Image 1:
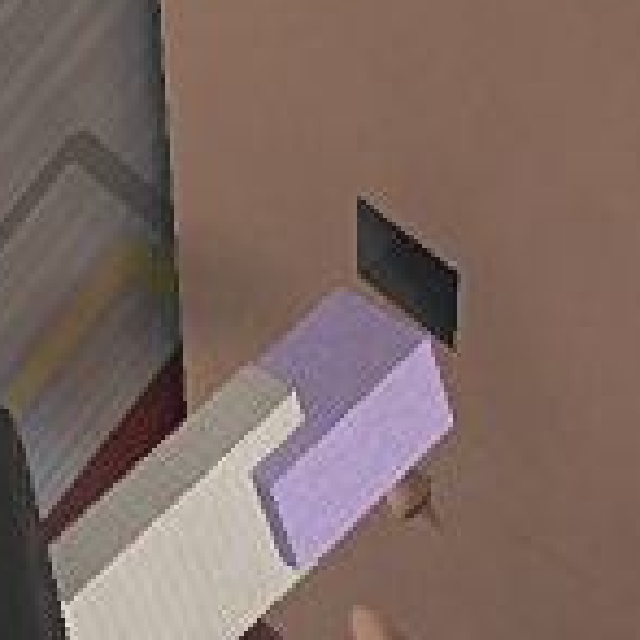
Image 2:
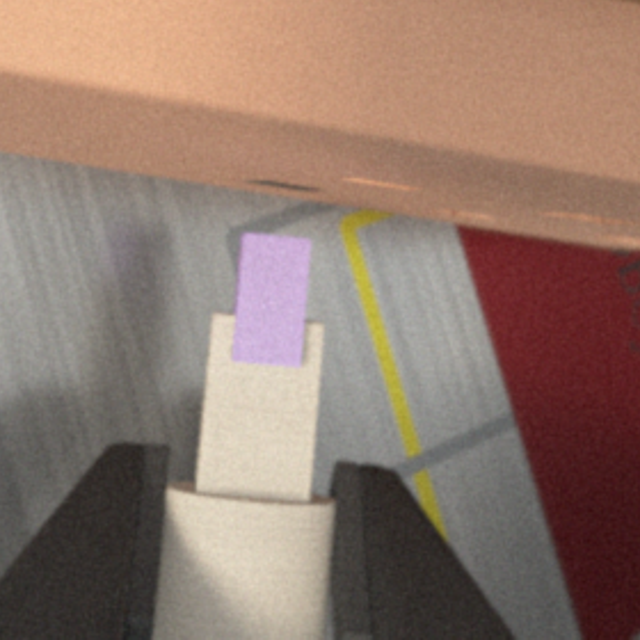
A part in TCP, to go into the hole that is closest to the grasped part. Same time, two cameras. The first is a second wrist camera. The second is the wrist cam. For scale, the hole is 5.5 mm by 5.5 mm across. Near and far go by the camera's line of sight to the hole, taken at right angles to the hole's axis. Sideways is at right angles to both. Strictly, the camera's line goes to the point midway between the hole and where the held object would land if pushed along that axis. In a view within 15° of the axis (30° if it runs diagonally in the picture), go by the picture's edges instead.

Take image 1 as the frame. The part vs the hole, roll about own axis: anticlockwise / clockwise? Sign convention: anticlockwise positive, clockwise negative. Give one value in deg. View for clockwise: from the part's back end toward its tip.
+16

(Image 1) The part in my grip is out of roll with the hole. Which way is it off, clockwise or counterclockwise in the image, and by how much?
Counterclockwise, by 16°.

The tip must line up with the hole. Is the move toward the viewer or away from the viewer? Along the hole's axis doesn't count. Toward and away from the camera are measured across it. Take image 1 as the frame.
away

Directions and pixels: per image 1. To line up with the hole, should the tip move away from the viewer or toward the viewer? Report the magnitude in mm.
3 mm away

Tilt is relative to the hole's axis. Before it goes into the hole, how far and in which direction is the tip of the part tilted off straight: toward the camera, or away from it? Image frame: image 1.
2° toward the camera

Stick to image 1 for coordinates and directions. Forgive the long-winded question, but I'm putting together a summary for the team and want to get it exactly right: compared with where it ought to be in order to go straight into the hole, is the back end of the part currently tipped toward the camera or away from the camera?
Away

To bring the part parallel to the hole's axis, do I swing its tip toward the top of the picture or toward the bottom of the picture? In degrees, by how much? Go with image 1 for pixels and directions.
1° down
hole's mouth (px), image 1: (406, 274)
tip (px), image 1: (398, 353)
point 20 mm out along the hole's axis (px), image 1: (52, 592)
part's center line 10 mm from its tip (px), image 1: (221, 521)
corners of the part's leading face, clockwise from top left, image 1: (341, 284), (429, 335), (456, 423), (369, 369)
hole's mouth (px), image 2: (286, 186)
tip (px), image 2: (275, 235)
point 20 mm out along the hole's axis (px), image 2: (250, 461)
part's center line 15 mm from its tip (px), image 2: (255, 451)
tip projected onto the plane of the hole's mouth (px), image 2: (281, 182)
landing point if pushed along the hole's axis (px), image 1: (462, 294)
